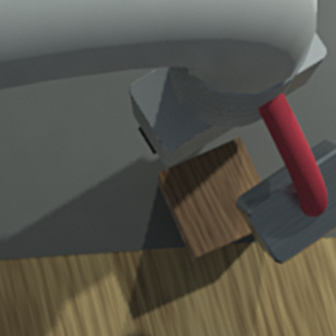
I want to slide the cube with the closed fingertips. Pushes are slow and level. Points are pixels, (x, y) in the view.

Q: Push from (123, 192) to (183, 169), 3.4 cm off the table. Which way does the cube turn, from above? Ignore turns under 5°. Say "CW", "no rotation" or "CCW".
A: CW
